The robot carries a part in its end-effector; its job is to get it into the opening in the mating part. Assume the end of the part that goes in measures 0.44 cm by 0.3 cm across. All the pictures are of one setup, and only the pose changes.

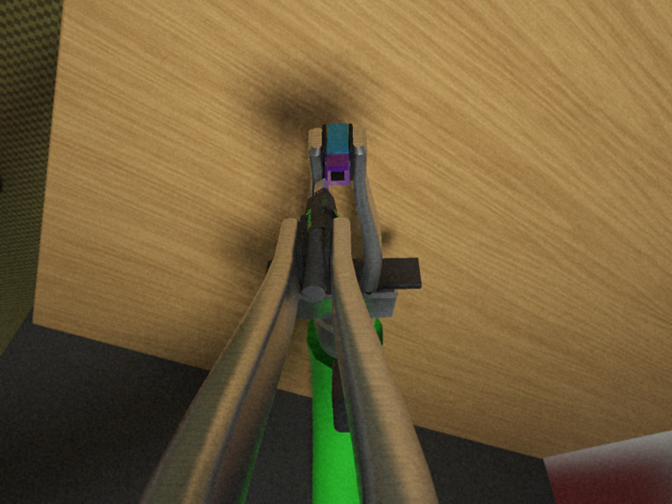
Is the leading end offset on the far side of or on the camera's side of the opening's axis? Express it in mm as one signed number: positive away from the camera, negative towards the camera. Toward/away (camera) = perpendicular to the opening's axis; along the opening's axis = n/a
2.9

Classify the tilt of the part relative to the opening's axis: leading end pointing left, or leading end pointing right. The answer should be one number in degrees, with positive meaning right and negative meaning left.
0

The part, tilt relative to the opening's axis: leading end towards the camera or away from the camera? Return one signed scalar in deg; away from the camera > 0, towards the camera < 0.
0

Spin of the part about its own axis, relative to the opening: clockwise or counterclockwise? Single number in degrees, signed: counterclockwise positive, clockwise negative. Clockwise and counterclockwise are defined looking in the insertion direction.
32

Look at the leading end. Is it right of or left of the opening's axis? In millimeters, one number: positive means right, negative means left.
-5.8
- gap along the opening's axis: 1.0 mm

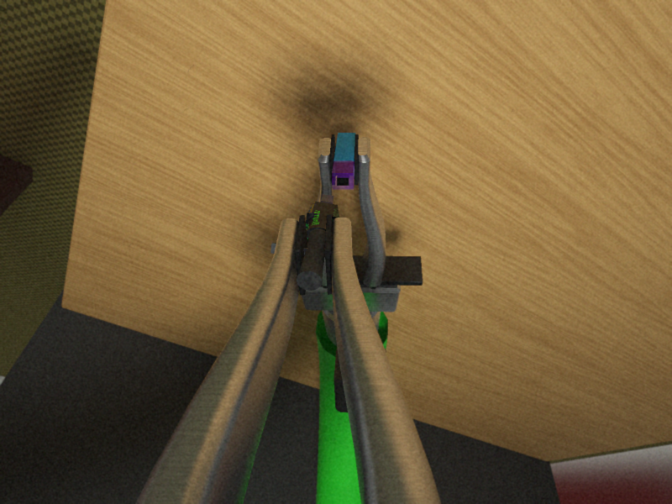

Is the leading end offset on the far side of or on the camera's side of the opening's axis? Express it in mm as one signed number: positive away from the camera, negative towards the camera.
-1.6

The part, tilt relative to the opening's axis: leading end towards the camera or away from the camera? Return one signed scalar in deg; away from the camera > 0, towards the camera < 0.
10

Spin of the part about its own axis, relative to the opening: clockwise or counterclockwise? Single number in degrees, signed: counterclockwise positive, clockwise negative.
-10

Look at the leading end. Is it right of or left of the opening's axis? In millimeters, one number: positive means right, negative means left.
-5.3
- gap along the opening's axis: 18.1 mm

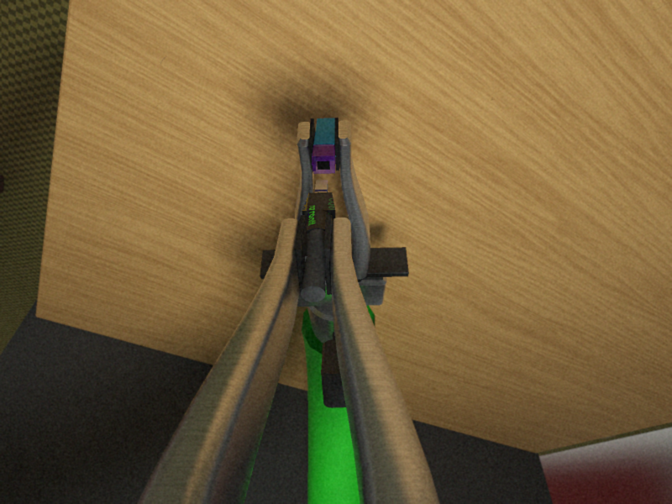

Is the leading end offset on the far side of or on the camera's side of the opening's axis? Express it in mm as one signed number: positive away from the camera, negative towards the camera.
0.0

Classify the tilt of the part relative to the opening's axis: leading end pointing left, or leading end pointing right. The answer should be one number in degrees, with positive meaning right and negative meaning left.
0

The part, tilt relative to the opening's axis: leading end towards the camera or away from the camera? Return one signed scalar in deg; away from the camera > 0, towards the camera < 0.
0

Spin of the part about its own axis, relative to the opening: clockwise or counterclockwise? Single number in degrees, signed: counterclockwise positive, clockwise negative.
0

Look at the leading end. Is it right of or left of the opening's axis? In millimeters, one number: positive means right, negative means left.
0.0
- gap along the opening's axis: 15.9 mm

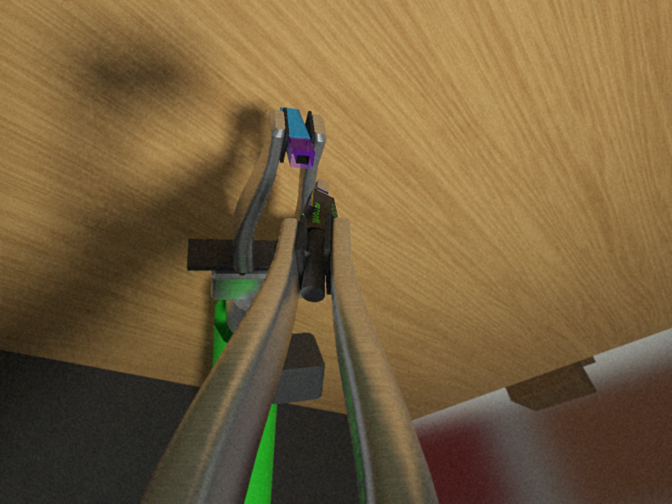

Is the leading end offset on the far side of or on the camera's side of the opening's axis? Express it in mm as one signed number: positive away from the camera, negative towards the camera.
4.1

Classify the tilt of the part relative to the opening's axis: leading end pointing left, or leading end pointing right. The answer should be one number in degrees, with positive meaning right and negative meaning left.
12

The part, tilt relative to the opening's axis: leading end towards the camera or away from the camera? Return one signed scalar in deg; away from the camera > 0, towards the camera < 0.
6

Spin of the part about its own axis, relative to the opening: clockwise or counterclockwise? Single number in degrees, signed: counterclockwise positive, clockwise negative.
-17

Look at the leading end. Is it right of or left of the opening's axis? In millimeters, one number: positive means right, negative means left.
4.1
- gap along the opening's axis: 14.9 mm

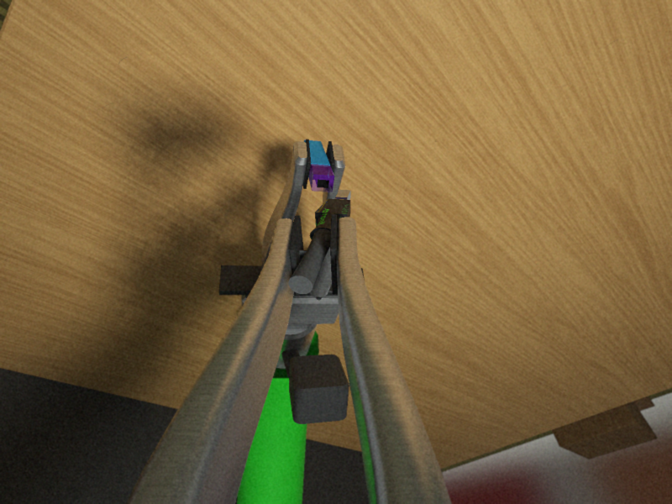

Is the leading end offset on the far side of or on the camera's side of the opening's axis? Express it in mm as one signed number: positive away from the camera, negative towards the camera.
-3.6

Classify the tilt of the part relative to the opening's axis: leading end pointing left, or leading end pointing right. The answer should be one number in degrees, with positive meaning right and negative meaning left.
19

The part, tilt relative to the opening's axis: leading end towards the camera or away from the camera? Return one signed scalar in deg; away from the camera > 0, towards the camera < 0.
10

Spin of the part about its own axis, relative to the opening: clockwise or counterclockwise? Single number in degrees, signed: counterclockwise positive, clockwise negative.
10

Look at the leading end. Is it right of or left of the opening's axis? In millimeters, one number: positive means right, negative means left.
7.3
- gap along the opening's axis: 22.1 mm

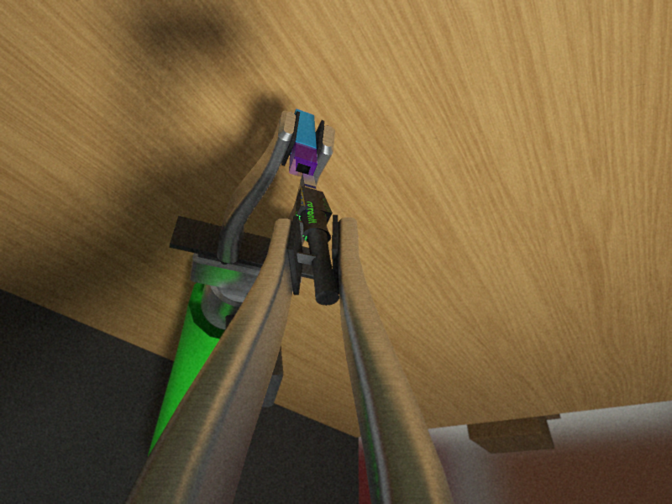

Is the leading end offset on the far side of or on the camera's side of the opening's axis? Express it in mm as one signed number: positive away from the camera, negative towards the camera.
-0.3

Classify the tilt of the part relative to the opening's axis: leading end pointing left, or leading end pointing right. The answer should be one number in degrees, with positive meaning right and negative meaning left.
-4

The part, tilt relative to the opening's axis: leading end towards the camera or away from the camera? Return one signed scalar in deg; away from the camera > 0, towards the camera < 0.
0

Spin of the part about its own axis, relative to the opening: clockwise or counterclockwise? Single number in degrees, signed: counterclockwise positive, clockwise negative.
0

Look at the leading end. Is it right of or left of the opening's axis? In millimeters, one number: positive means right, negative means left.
1.5
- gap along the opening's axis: 7.0 mm

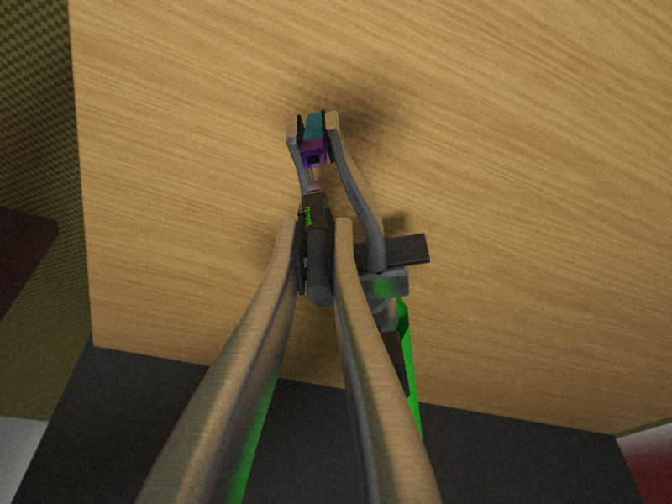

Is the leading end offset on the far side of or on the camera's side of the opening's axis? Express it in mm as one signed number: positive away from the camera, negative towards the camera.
3.2

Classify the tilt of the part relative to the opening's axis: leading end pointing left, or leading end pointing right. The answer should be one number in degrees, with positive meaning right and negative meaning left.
-4

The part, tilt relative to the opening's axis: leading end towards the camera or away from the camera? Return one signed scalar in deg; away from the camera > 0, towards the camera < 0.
1

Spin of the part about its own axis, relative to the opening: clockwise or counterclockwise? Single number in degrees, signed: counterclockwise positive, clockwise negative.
-1

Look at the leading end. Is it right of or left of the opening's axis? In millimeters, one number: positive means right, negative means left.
1.8
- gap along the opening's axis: 14.5 mm

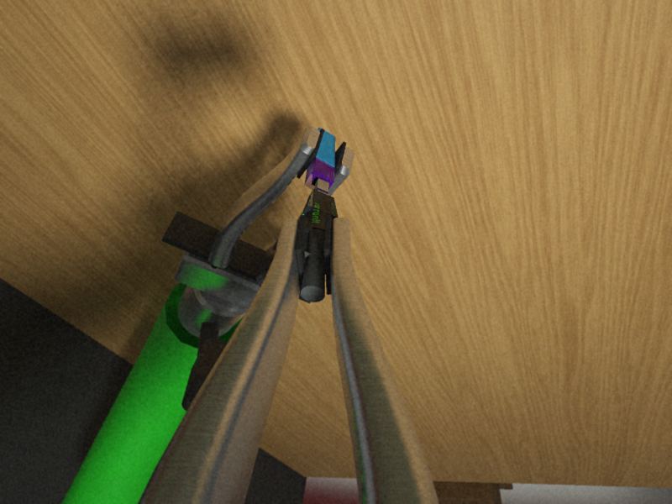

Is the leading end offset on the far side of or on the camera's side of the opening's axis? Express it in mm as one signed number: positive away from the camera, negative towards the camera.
-2.0

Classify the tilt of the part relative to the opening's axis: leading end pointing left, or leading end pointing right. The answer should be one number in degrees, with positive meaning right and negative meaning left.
0

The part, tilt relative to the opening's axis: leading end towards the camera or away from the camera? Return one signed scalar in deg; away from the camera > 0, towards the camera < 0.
0

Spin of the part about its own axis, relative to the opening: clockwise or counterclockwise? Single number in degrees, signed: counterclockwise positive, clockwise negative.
5

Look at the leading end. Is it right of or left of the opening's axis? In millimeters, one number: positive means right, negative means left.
1.1
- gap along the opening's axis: 3.5 mm
